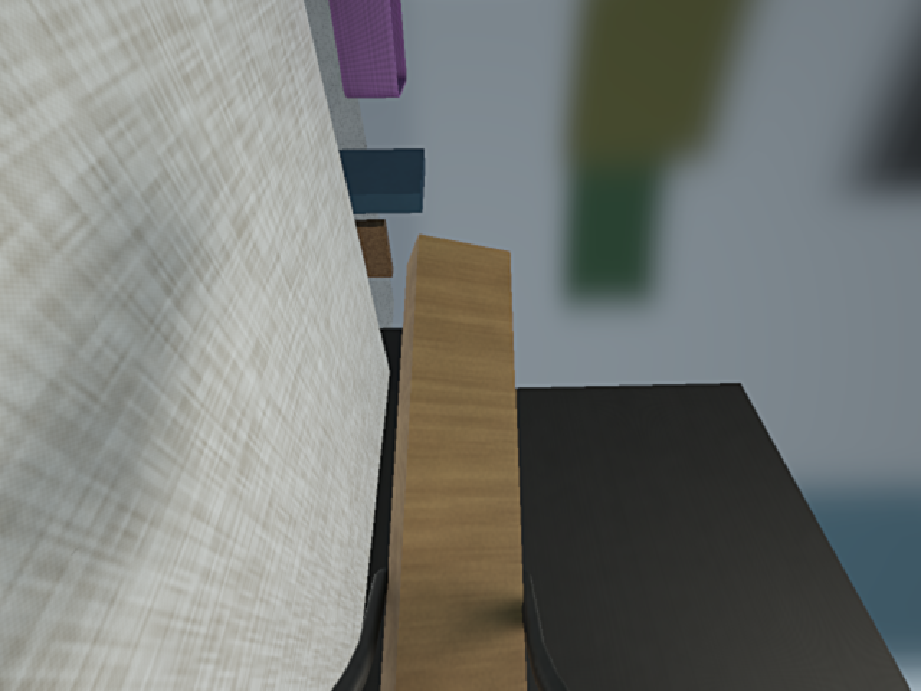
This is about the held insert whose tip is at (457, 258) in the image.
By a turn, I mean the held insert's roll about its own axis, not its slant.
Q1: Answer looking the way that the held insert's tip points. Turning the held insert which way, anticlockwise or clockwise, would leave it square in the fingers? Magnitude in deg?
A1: Anticlockwise, 18°
